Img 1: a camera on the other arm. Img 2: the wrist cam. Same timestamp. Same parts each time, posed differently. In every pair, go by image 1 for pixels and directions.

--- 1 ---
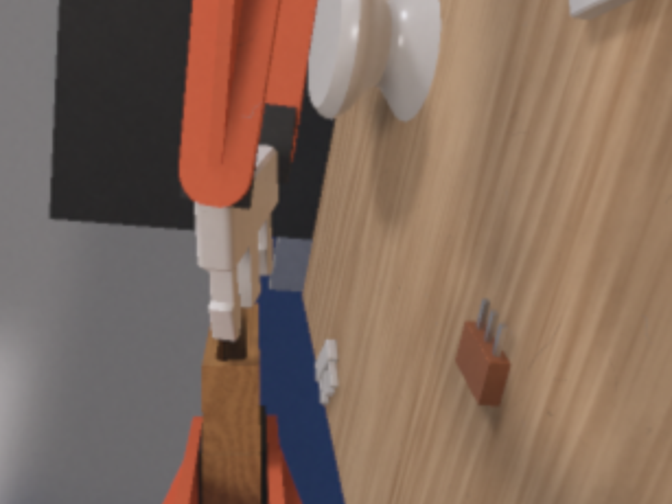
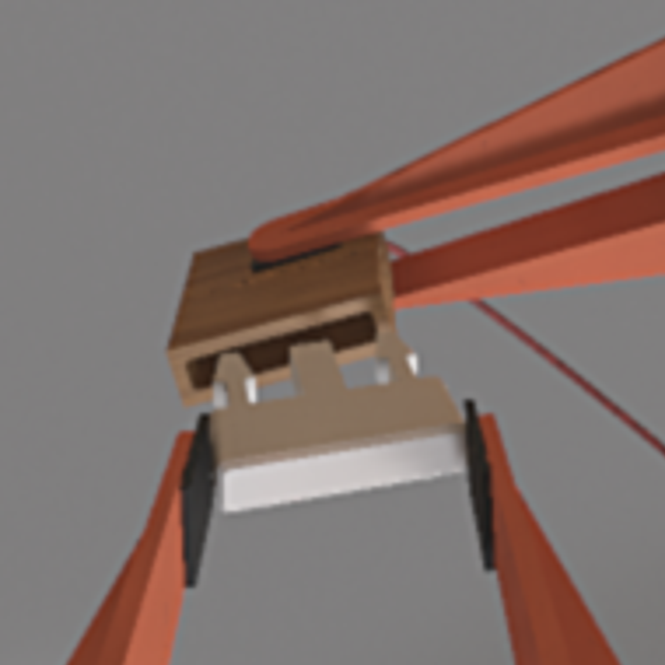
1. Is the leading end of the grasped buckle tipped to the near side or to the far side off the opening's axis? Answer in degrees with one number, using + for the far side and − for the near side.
12.7
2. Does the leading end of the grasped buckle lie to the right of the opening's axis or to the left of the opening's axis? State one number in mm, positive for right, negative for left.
3.0
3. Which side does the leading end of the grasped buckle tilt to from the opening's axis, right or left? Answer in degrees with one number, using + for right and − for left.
1.6
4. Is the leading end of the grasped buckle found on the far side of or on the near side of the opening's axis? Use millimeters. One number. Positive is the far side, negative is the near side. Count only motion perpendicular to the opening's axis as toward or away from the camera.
-6.9

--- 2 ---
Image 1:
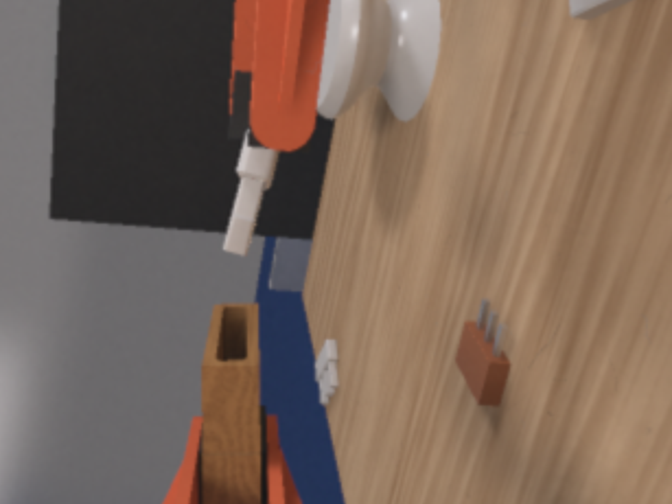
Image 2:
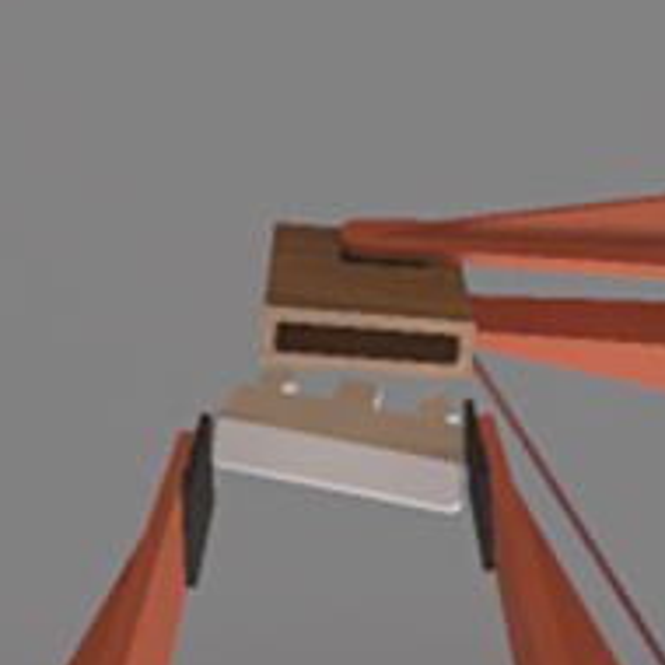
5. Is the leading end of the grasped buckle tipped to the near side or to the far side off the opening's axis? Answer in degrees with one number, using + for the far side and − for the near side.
-9.5
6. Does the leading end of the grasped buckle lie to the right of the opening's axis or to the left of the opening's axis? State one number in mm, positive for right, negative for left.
1.1
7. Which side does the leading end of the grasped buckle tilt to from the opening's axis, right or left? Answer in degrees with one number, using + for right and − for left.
-15.7
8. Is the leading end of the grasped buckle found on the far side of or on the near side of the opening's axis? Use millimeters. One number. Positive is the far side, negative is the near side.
2.0

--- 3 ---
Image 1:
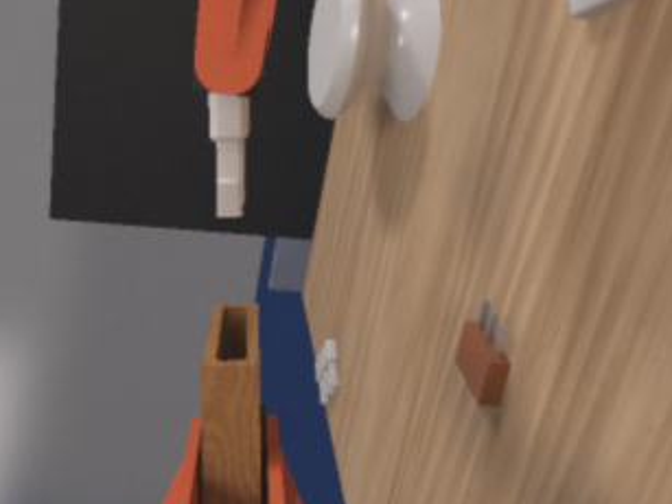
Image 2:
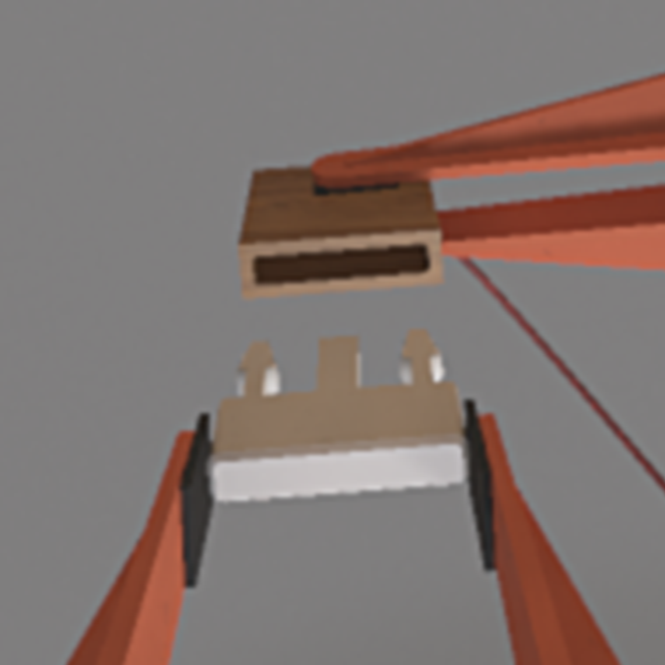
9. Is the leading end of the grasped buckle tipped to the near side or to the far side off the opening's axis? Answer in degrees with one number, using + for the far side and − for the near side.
0.0
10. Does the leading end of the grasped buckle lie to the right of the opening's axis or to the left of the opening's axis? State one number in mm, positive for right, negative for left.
0.1
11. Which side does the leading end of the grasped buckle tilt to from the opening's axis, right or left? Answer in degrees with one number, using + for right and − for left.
0.1
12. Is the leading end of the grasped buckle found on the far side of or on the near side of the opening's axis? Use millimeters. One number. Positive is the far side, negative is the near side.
0.3

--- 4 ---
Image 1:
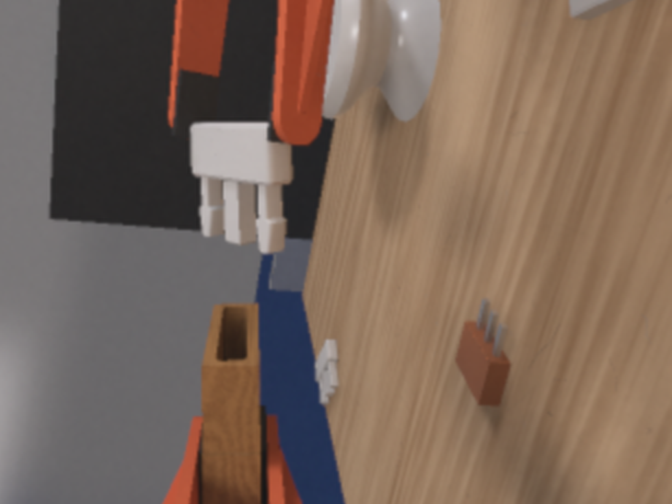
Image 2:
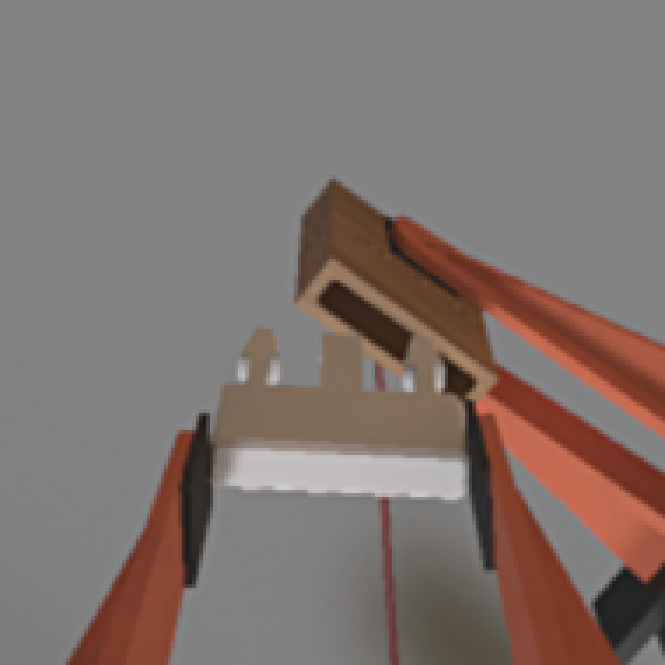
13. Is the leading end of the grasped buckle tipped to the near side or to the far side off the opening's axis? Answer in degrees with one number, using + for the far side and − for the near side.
0.0
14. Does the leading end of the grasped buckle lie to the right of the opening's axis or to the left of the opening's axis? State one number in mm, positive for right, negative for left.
2.2
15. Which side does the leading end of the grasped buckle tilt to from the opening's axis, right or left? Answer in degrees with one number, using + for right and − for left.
1.4
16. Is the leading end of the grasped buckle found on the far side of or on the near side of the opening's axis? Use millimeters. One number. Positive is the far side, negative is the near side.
16.0

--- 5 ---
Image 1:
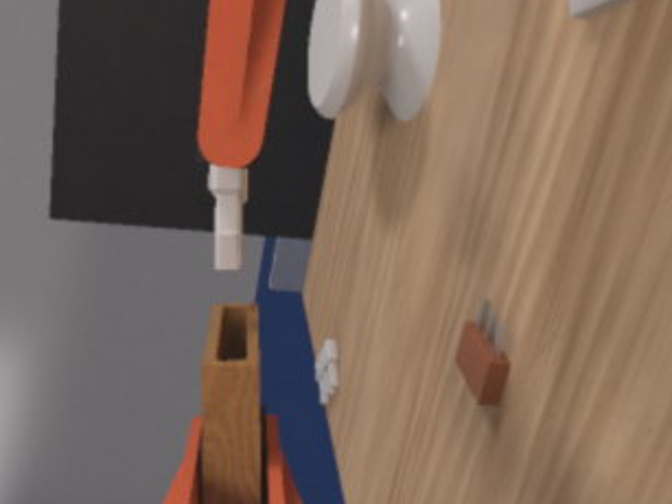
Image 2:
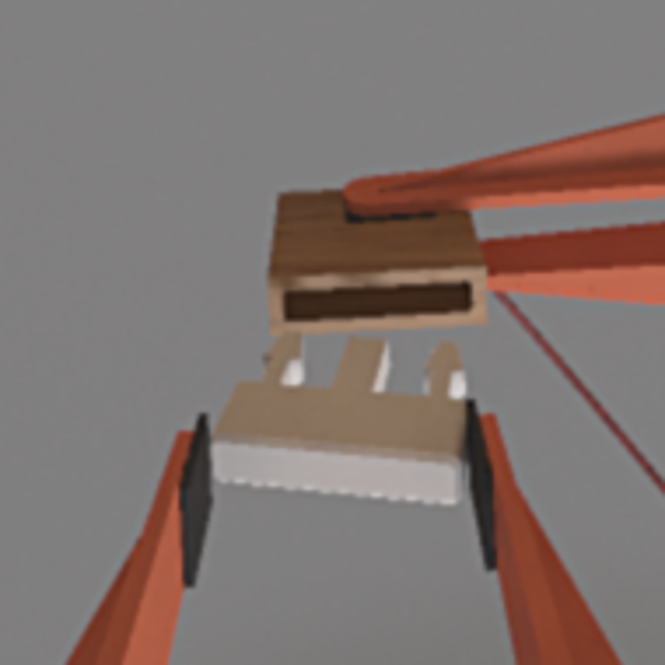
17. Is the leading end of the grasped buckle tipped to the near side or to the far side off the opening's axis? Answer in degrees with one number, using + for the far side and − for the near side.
-12.2
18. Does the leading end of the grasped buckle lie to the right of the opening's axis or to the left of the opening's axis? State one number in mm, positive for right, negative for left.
-0.7
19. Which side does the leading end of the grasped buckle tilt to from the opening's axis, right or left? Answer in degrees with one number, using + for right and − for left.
-0.9
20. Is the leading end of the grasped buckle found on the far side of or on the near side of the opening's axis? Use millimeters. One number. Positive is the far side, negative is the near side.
2.1

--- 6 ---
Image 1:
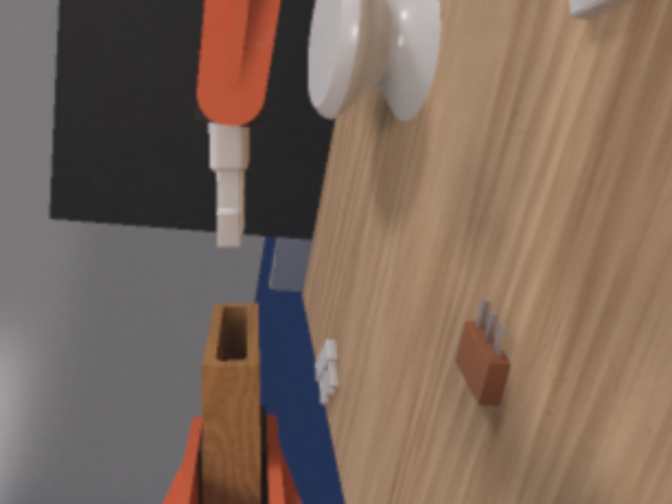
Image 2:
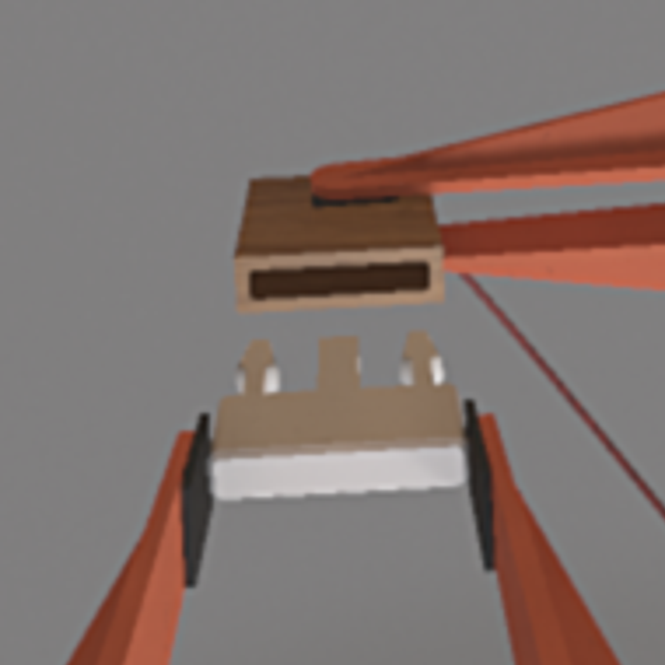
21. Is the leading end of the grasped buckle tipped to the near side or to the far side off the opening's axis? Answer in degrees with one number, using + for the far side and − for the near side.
0.0
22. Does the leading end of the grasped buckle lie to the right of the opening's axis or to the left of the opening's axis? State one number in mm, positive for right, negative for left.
0.0
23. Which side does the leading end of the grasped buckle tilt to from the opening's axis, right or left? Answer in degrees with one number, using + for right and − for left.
0.0
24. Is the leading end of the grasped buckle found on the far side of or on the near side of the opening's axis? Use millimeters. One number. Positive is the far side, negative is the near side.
0.0
